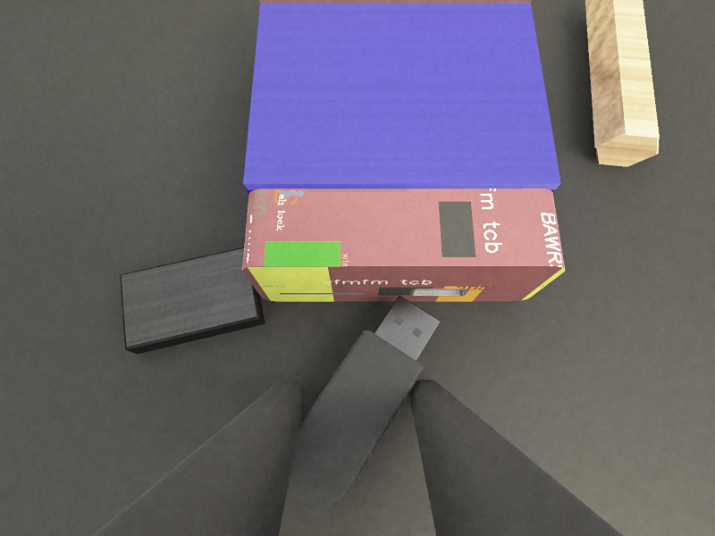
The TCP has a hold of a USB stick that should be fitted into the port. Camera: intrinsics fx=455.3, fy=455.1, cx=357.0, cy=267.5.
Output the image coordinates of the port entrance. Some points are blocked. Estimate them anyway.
[438, 292]
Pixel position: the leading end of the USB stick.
[418, 310]
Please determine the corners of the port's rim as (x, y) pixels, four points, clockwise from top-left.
[415, 289], [466, 289], [461, 295], [412, 295]
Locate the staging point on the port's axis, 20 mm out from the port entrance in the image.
[443, 373]
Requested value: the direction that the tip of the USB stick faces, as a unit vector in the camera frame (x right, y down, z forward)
[0.56, -0.78, 0.29]
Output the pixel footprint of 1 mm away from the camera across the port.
1.1
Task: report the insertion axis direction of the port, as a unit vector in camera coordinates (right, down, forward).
[0.00, -0.94, 0.33]
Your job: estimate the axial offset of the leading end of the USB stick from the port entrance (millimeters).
4.5 mm
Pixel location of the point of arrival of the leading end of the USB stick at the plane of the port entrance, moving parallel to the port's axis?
[418, 292]
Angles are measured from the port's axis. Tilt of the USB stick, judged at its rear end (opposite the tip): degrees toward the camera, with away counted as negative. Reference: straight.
7°
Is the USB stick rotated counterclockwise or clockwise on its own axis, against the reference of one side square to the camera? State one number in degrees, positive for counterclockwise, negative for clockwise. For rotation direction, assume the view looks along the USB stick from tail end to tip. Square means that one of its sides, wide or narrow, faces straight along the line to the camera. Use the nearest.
2
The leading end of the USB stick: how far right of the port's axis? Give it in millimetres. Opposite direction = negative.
-5.2
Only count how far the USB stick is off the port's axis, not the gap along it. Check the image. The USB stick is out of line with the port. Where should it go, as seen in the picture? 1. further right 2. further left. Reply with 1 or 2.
1
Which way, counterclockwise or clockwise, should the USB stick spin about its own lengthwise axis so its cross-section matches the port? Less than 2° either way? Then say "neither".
neither
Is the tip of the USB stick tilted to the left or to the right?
The tip is tilted to the right.
